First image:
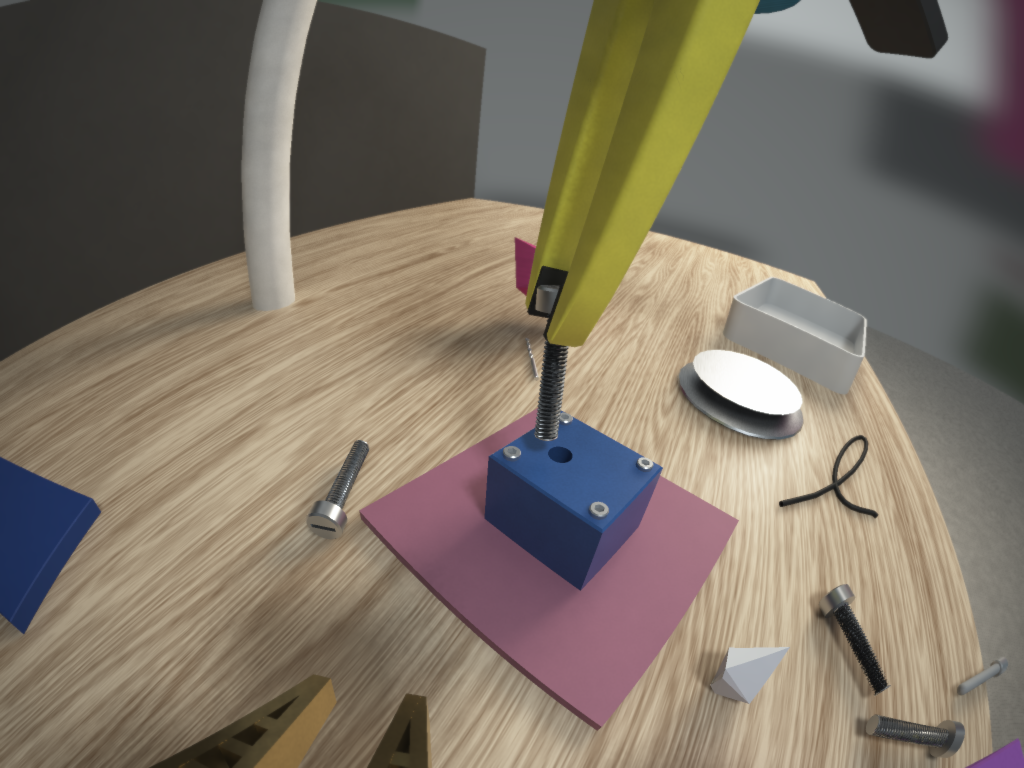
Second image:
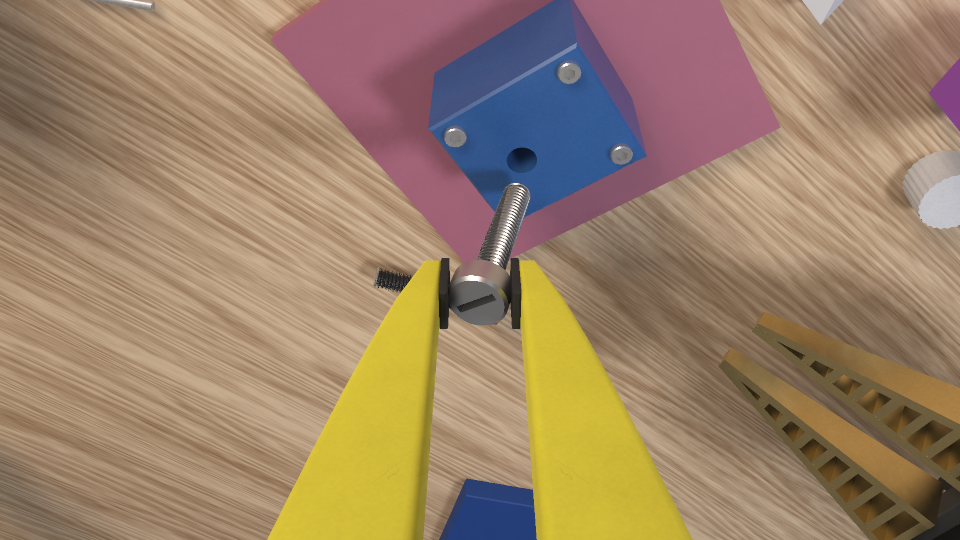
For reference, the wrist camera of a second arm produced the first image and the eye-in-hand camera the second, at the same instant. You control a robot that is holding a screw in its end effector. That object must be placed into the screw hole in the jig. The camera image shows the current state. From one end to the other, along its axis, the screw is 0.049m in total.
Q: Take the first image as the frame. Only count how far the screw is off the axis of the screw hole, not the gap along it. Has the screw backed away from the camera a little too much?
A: No
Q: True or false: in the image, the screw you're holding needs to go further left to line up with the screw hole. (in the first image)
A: False
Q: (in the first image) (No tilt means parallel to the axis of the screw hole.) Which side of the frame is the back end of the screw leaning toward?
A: Left
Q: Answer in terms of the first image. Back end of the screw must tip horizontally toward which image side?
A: Right
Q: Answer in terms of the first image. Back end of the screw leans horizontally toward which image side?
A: Left
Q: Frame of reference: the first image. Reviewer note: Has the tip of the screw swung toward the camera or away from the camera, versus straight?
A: The tip has swung 13° toward the camera.
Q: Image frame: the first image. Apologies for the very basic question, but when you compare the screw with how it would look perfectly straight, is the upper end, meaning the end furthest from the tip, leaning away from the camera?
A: Yes
